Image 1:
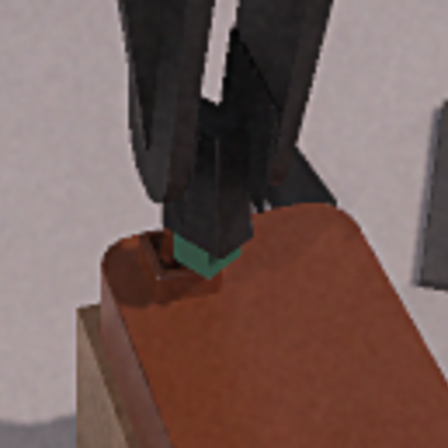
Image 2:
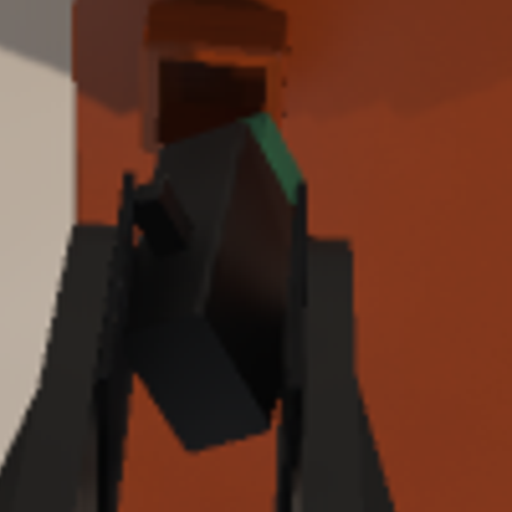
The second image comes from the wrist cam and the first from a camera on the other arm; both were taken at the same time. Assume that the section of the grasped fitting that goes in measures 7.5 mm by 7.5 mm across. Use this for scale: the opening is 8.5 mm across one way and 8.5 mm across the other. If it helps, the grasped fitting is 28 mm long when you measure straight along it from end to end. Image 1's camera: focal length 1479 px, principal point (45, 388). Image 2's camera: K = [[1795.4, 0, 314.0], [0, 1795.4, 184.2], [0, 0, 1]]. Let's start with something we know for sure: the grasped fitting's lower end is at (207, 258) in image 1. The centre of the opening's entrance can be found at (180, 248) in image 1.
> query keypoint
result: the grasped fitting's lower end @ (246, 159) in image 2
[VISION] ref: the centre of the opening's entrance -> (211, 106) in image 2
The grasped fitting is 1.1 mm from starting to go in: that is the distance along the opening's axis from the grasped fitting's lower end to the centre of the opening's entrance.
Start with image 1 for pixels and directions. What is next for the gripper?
Swing the grasped fitting's back end 5° right and 3° towards the camera, pivoting on its tip. Turn it 29° clockwise, as seen from its back end. Move the grasped fitting 4 mm left and 3 mm away from the camera. Then guide it straight in.
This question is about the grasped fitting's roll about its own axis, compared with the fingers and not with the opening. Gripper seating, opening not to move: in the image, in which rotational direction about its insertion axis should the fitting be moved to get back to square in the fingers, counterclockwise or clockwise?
Clockwise
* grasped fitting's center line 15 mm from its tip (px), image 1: (206, 183)
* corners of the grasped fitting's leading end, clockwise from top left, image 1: (174, 259), (206, 236), (241, 256), (209, 280)
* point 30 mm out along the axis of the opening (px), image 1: (192, 99)
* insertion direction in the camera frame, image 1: [0.01, 0.65, 0.76]
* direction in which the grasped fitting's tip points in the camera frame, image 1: [0.10, 0.70, 0.71]
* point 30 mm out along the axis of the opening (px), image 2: (173, 378)
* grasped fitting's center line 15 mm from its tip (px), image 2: (220, 273)
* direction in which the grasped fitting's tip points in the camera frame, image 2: [0.10, -0.57, 0.82]
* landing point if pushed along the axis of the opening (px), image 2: (247, 151)
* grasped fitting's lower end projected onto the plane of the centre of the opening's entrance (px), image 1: (207, 263)
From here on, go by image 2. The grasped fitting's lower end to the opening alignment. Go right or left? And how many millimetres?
3 mm left
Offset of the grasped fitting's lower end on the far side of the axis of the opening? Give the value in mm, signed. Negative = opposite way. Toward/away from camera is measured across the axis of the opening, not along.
4
